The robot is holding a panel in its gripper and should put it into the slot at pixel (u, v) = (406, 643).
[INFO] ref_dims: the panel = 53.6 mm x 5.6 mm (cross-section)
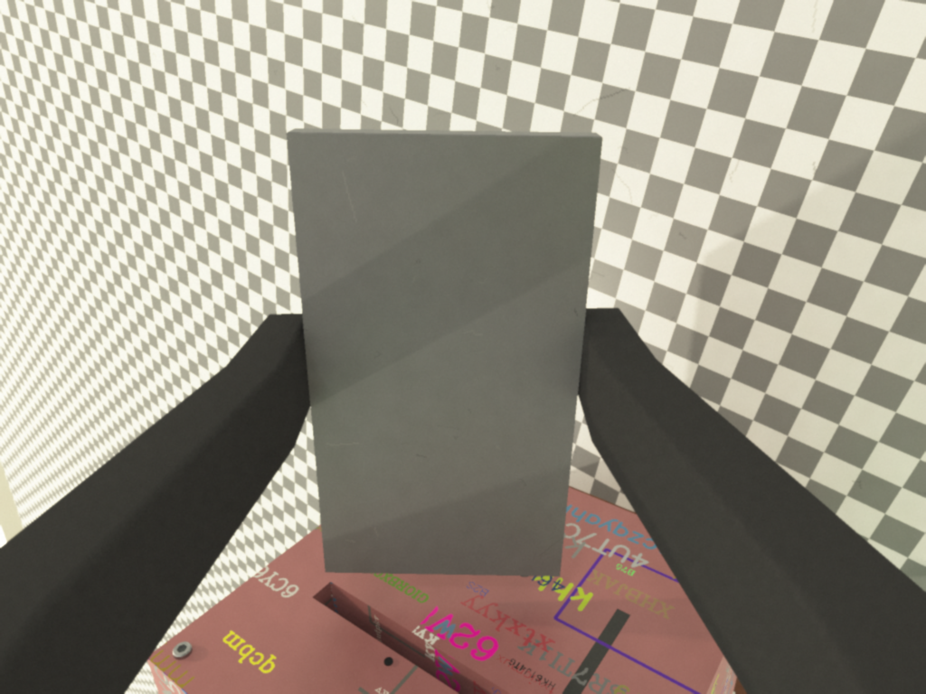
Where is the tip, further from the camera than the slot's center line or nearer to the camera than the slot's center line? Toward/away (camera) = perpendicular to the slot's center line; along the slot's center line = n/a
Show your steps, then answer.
Tip at (442, 566), slot at (406, 643)
Gap along the axis ≈ 9.8 mm
Pushed straight in, it lands at (444, 596)
Its miss has a component of 42.9 px further from the camera
Scale that way ≈ 3.51 px/mm
Offset = 42.9 / 3.51 = 12.2 mm
Answer: further
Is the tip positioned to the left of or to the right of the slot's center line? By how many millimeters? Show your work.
Tip at (442, 566), slot at (406, 643)
Gap along the axis ≈ 9.8 mm
Pushed straight in, it lands at (444, 596)
Its miss has a component of 41.0 px to the right
Scale that way ≈ 4.36 px/mm
Offset = 41.0 / 4.36 = 9.4 mm
Answer: right, 9.4 mm
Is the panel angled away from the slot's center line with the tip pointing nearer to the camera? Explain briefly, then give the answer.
Tip at (442, 566)
50 mm back along its center line: (443, 373)
If it were straight, that would be at (434, 379)
The difference has a component of 5.0 px further from the camera
At about 2.46 px/mm, that's 5.0 / 2.46 = 2.0 mm
Its back end leans asin(2.0 / 50) = 2° that way, so its tip points nearer to the camera
Answer: yes
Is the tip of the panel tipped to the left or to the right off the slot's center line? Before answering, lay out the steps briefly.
Tip at (442, 566)
50 mm back along its center line: (443, 373)
If it were straight, that would be at (434, 379)
The difference has a component of 10.2 px to the right
At about 5.0 px/mm, that's 10.2 / 5.0 = 2.0 mm
Its back end leans asin(2.0 / 50) = 2° that way, so its tip points to the left
Answer: left
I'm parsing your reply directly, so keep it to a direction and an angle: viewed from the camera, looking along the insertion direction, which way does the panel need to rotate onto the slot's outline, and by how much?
clockwise 36°
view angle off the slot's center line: 40°
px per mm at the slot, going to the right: 4.5
